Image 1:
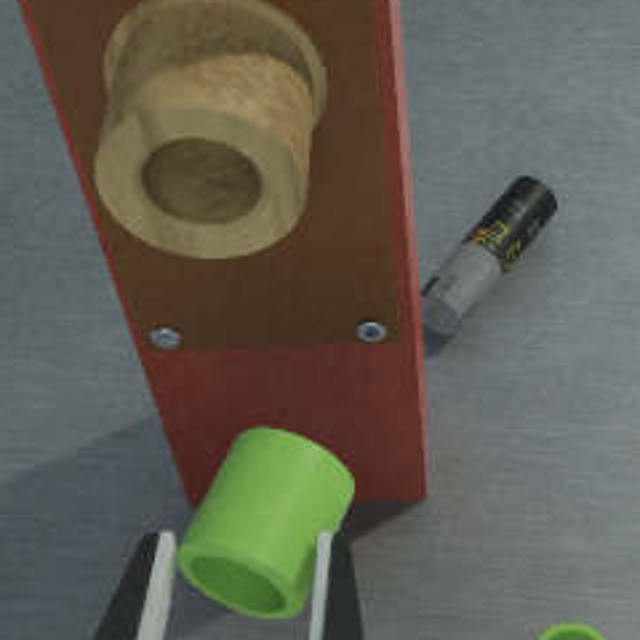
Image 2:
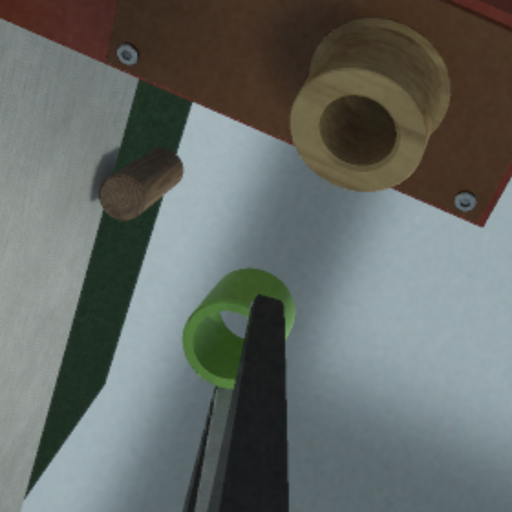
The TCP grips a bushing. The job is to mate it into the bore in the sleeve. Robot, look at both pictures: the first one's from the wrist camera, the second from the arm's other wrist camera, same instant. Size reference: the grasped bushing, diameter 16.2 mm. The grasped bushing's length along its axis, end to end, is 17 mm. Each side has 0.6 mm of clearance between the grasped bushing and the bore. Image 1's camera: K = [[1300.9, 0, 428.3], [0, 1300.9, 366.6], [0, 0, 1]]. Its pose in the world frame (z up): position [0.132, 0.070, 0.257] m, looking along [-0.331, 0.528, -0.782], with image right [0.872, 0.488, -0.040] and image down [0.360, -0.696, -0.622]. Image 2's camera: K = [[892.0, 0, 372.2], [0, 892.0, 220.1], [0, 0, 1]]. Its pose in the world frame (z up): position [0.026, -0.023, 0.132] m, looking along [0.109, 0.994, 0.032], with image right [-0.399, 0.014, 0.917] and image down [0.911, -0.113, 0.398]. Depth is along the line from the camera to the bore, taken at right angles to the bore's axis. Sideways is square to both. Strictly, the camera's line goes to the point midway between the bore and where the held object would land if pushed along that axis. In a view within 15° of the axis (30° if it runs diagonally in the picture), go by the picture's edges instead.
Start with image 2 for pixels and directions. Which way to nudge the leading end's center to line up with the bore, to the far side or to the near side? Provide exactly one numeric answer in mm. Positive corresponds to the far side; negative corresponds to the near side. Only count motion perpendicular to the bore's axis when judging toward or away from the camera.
-15.9

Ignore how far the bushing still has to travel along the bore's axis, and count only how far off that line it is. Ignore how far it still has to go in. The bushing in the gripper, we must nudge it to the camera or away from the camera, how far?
To the camera, 15.9 mm.

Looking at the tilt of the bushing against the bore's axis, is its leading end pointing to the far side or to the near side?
Far side

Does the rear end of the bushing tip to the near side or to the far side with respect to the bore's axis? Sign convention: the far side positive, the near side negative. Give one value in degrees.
-20.0

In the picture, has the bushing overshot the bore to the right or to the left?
It has overshot to the left.

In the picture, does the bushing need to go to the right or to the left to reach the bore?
It needs to go to the right.
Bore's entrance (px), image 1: (201, 188)
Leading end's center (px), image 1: (294, 468)
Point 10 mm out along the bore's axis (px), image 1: (194, 237)
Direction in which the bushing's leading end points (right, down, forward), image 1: [0.33, -0.76, 0.56]
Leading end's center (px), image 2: (252, 309)
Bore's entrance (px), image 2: (356, 133)
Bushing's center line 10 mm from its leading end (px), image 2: (238, 329)
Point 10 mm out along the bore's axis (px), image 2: (345, 155)
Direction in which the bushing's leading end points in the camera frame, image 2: [0.10, -0.25, 0.96]
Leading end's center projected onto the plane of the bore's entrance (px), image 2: (317, 180)
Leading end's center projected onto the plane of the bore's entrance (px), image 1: (312, 204)
